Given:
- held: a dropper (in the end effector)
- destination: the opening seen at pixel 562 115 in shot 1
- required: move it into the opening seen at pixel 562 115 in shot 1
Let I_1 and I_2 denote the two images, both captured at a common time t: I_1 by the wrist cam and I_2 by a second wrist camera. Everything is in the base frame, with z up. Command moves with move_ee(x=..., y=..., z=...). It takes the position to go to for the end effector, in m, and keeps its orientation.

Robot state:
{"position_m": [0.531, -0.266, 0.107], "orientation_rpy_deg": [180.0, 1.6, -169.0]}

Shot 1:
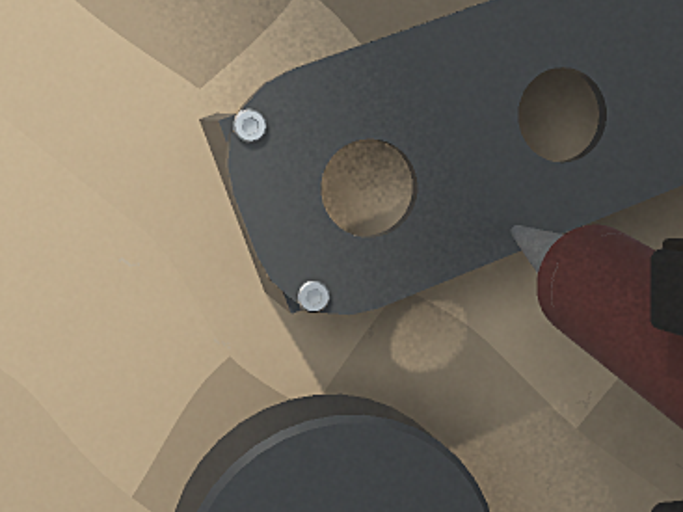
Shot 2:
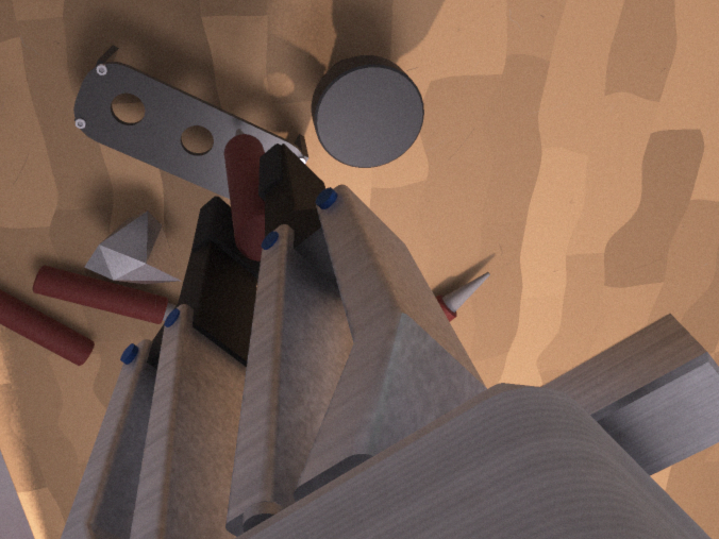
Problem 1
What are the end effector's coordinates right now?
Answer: [0.531, -0.266, 0.107]
